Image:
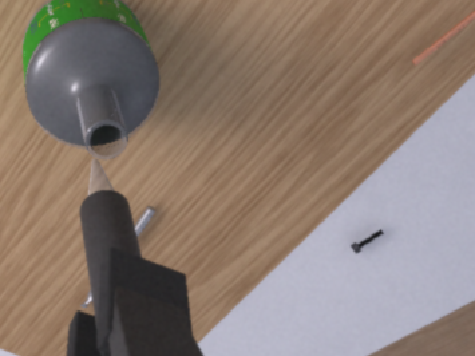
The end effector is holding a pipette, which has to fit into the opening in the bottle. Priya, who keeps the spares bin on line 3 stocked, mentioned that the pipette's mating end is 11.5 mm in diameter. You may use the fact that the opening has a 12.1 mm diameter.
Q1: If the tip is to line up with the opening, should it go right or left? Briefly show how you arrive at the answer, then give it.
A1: Tip at (95, 161), opening at (106, 140)
Gap along the axis ≈ 10.8 mm
Pushed straight in, it lands at (91, 145)
Its miss has a component of 15.7 px left
Scale that way ≈ 2.83 px/mm
Offset = 15.7 / 2.83 = 5.5 mm
Answer: Right
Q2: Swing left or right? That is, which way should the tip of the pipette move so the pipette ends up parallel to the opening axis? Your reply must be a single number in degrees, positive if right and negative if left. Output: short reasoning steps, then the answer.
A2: Tip at (95, 161)
30 mm back along its center line: (105, 212)
If it were straight, that would be at (106, 211)
The difference has a component of 1.2 px left
At about 3.21 px/mm, that's 1.2 / 3.21 = 0.4 mm
Its back end leans asin(0.4 / 30) = 1° that way, so its tip points right
Answer: -1
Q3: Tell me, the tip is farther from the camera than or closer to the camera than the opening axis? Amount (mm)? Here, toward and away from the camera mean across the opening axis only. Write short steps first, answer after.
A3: Tip at (95, 161), opening at (106, 140)
Gap along the axis ≈ 10.8 mm
Pushed straight in, it lands at (91, 145)
Its miss has a component of 1.5 px farther from the camera
Scale that way ≈ 2.53 px/mm
Offset = 1.5 / 2.53 = 0.6 mm
Answer: 0.6 mm farther
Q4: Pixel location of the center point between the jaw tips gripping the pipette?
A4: (125, 300)
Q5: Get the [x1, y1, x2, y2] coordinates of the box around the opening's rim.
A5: [89, 125, 123, 156]
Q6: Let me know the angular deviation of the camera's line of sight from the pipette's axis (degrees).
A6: 32
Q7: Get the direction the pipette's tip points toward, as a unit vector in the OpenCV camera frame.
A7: [-0.14, -0.68, 0.72]
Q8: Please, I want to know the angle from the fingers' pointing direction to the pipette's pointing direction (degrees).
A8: 9
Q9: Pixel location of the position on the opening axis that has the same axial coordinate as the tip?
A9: (110, 156)
